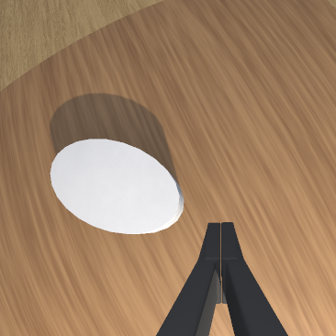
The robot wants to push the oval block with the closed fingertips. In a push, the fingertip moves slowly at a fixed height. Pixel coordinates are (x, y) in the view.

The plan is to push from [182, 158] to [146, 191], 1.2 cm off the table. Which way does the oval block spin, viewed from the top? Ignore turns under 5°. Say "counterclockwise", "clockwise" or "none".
clockwise
